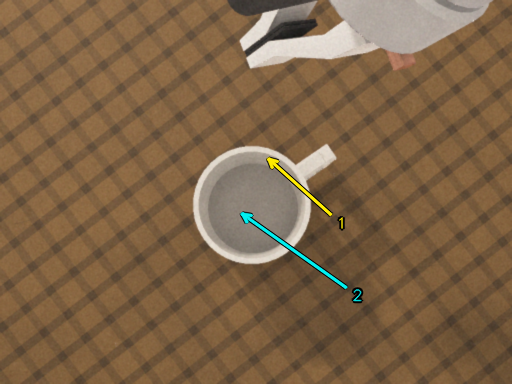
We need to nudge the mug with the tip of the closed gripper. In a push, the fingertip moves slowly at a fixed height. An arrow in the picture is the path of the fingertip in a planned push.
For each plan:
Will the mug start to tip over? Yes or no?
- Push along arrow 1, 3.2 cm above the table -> No
